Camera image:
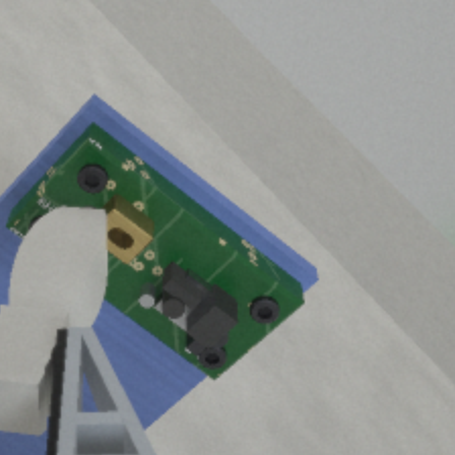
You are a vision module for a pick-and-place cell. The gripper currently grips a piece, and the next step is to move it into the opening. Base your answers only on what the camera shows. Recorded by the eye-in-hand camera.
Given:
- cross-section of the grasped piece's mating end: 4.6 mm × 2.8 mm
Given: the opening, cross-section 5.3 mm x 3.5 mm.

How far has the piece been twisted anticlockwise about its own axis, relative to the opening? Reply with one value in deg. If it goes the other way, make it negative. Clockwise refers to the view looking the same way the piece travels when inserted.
41
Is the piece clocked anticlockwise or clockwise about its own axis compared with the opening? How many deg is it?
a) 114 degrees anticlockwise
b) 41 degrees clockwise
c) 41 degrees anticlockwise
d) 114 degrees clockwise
c
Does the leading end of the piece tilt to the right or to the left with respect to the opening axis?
Right
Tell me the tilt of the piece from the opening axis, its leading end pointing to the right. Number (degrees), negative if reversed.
6
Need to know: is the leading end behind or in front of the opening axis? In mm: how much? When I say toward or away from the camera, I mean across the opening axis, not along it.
6.2 mm in front
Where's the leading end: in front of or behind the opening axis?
In front
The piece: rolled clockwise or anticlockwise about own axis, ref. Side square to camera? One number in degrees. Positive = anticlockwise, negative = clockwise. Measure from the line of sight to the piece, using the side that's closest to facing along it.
22
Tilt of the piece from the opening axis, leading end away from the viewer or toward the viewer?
Away
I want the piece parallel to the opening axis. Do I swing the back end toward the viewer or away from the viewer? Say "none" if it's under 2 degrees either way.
Away
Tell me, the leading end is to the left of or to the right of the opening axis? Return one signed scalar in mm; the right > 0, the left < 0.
-6.3
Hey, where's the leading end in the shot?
(89, 210)
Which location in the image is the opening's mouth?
(120, 238)
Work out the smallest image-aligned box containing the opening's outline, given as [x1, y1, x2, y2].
[107, 227, 133, 249]
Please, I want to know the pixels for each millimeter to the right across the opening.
5.5
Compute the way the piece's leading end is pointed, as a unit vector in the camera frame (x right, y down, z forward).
[0.19, -0.30, 0.93]
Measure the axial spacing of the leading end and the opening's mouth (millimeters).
2.5
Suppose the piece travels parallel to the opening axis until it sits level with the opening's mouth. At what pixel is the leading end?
(91, 203)
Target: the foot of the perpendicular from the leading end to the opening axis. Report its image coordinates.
(119, 246)
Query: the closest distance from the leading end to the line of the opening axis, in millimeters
8.9
